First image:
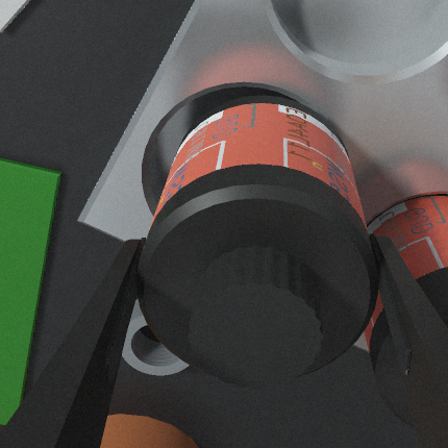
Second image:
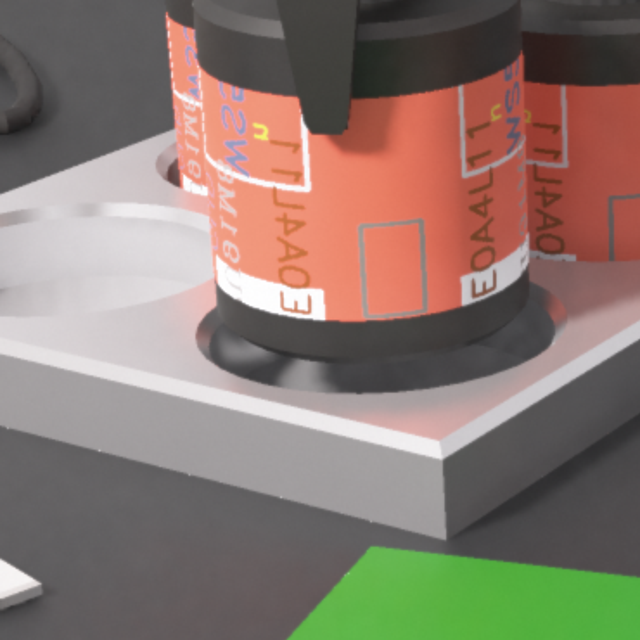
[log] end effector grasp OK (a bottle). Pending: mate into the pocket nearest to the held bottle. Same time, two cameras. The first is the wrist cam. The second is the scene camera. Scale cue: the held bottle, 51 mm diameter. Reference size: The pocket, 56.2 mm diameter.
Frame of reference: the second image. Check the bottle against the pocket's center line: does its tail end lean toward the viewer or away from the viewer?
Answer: toward

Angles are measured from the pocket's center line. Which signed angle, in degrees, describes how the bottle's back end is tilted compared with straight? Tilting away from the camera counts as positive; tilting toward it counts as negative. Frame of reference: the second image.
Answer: -2°
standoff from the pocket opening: 0.9 mm
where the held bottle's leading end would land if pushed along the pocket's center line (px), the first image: (262, 174)
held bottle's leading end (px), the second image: (375, 307)
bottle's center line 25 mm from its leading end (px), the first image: (260, 221)
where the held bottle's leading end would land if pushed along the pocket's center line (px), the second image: (375, 312)
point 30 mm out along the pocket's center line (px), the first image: (243, 235)
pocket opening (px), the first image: (245, 179)

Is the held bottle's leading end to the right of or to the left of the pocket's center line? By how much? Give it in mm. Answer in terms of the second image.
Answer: 1.1 mm left
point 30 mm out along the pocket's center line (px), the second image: (372, 147)
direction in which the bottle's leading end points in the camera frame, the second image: [0.00, 0.92, 0.39]
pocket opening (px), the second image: (382, 323)

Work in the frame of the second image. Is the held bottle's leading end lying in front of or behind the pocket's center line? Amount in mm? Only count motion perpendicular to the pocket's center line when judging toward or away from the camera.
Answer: 5.3 mm behind

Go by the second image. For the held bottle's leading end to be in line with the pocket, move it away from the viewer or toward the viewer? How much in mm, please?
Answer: 5.3 mm toward
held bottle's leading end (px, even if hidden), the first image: (262, 175)
